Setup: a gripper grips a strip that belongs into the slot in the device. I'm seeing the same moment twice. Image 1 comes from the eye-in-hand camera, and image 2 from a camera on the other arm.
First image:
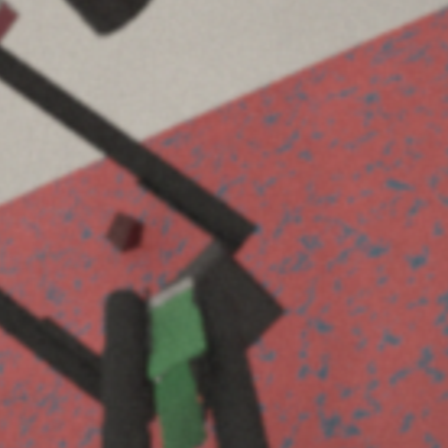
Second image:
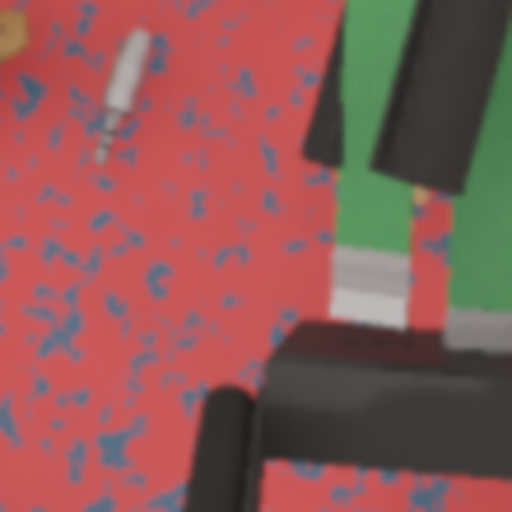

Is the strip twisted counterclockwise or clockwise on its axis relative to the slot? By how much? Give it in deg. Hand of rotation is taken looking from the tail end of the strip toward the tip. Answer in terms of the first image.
14 degrees clockwise
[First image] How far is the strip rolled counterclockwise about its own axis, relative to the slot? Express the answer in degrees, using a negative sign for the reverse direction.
-14
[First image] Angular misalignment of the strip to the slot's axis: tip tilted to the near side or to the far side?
Far side
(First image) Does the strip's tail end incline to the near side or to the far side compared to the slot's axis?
Near side
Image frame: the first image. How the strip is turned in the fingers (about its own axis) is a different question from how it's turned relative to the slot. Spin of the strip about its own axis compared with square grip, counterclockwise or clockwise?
Counterclockwise
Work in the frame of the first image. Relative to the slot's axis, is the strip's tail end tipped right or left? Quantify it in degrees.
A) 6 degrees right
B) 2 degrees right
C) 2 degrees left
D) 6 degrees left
C
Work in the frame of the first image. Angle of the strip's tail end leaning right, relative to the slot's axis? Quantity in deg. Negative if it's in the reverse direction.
-2
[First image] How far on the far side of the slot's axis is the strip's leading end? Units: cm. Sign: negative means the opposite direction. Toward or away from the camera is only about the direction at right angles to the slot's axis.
-1.31
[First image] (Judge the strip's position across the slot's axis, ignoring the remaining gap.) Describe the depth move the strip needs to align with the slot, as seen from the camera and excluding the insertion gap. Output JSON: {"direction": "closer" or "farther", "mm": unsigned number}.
{"direction": "farther", "mm": 13.1}
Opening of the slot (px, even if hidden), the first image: (214, 320)
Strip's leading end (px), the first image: (171, 289)
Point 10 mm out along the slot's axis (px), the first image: (218, 332)
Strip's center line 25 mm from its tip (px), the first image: (173, 315)
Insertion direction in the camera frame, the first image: [-0.02, -0.13, 0.99]
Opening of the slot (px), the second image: (374, 341)
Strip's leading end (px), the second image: (368, 321)
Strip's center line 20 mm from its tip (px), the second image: (376, 175)
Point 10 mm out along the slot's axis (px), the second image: (377, 276)
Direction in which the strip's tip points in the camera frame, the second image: [-0.05, 0.98, 0.21]
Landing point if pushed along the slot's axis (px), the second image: (366, 368)
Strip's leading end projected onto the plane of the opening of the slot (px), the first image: (169, 282)
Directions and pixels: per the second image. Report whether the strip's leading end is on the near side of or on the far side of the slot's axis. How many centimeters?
1.50 cm to the near side
